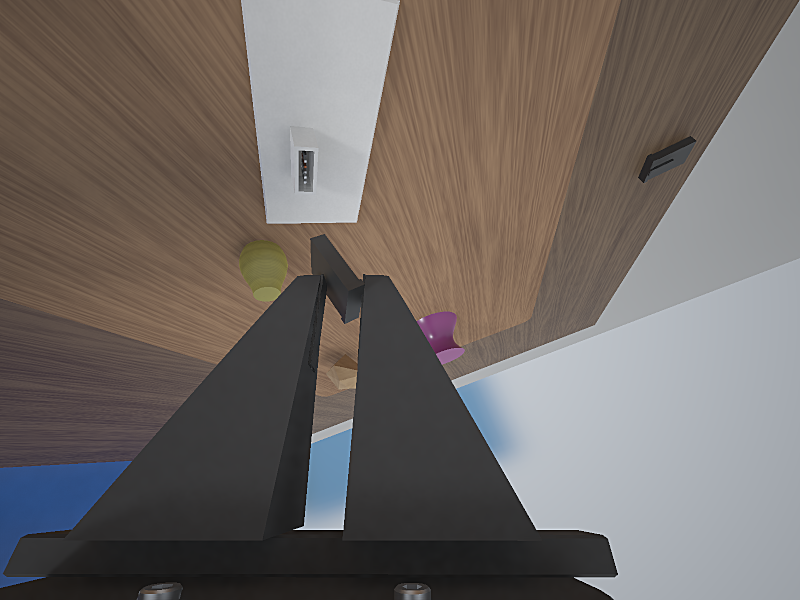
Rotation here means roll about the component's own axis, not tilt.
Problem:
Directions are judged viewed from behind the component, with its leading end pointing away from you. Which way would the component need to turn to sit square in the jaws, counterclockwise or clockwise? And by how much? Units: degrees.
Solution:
Counterclockwise, 14°
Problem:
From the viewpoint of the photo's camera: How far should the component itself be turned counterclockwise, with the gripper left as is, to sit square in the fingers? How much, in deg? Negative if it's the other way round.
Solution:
14
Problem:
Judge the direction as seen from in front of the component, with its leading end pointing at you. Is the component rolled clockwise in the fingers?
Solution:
No
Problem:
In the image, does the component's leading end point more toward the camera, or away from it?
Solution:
Away
